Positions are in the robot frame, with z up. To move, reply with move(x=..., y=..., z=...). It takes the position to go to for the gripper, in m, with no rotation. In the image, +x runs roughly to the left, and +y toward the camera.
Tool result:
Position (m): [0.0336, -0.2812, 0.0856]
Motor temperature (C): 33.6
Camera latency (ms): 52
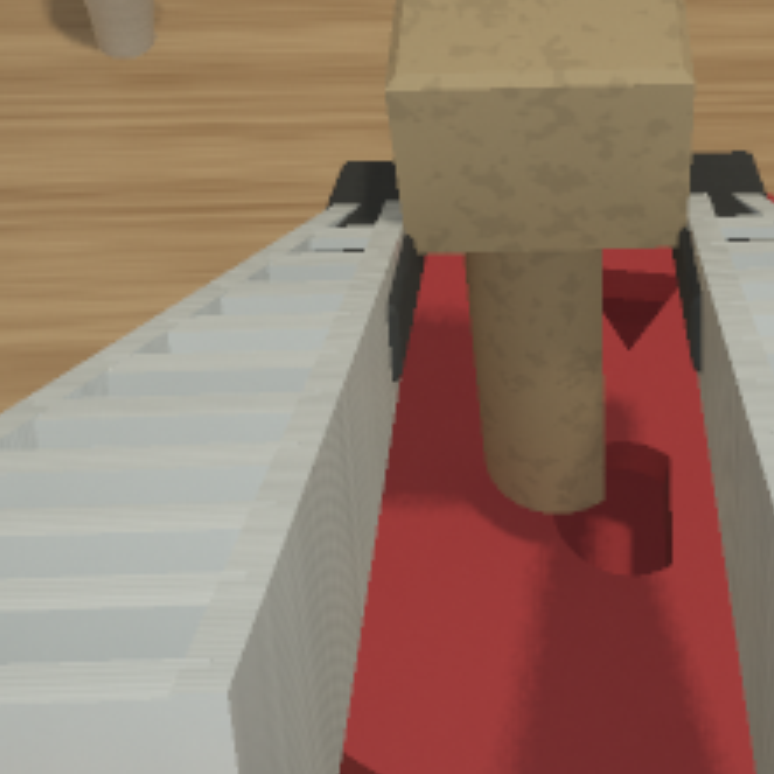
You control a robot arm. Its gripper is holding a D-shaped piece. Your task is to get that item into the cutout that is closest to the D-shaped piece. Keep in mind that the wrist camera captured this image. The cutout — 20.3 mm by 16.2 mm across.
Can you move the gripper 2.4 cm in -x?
move(x=0.0096, y=-0.2812, z=0.0856)
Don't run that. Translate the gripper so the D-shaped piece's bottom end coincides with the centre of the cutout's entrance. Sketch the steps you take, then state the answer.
Now at [0.0336, -0.2812, 0.0856]
Move by [-0.0101, 0.0011, -0.0098]
x: 0.0336 - 0.0101 = 0.0235
y: -0.2812 + 0.0011 = -0.2801
z: 0.0856 - 0.0098 = 0.0758
Final answer: move(x=0.0235, y=-0.2801, z=0.0758)
